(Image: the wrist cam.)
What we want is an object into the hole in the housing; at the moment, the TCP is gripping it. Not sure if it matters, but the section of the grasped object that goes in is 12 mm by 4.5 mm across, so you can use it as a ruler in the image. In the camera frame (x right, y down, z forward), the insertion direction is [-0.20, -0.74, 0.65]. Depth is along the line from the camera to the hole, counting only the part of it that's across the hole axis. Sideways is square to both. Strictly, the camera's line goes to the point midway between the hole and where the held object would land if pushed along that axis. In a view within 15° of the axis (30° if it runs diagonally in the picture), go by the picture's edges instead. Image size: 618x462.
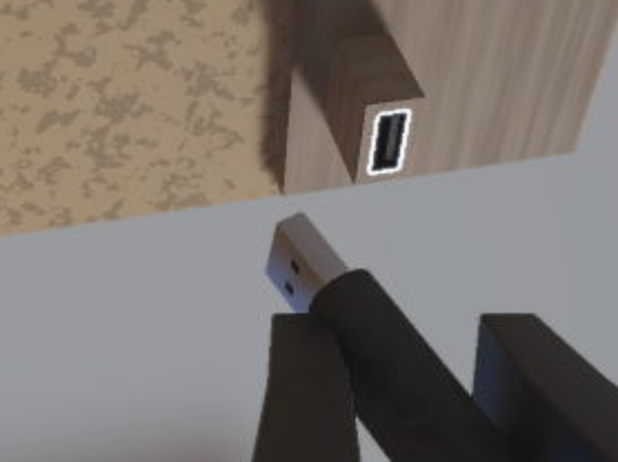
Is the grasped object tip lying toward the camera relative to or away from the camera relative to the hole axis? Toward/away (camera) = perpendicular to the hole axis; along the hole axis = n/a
Toward
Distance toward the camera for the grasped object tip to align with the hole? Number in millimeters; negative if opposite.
-20.7
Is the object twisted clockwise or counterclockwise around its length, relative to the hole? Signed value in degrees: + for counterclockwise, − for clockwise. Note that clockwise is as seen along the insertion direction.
-1
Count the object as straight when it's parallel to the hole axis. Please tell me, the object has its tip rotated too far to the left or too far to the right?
Too far to the left.
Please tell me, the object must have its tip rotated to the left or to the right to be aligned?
To the right.
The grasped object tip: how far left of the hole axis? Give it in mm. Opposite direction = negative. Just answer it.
20.6
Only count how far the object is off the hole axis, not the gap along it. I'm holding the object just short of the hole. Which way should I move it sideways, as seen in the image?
Right.
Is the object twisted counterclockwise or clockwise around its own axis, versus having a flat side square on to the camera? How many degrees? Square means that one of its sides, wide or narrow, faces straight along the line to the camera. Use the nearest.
Clockwise, 28°
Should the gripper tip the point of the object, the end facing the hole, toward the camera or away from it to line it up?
Away from it
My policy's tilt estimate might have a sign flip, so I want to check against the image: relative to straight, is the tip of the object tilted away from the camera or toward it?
The tip is tilted toward the camera.
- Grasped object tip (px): (282, 241)
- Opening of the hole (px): (388, 142)
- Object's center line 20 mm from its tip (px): (367, 350)
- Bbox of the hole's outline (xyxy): [370, 111, 407, 171]
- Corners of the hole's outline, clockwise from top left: (379, 115), (407, 111), (397, 167), (370, 171)
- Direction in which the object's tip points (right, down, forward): [-0.52, -0.74, 0.43]
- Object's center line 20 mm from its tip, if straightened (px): (322, 351)
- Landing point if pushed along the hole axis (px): (234, 109)
